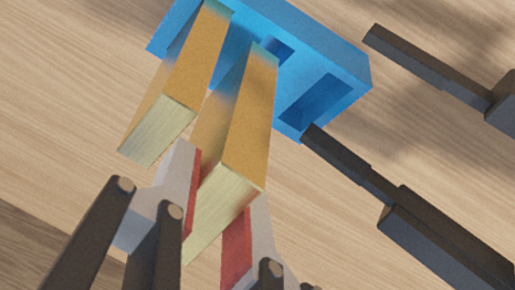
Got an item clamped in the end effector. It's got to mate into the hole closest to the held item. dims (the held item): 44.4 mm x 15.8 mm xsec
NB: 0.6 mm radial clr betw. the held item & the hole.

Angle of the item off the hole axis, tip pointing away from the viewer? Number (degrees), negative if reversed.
+12
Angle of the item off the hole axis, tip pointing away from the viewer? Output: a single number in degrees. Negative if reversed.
+12
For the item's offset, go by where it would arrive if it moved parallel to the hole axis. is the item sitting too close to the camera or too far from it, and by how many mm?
too close to the camera, 2.5 mm
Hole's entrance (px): x=257, y=68
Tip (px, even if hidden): x=240, y=80
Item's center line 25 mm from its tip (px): x=233, y=106
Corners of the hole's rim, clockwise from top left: x=268, y=33, x=295, y=50, x=247, y=99, x=222, y=84
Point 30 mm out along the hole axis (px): x=249, y=107
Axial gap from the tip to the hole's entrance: 15.3 mm
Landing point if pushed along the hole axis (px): x=245, y=61
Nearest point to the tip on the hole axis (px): x=253, y=87
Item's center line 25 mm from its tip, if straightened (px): x=231, y=115
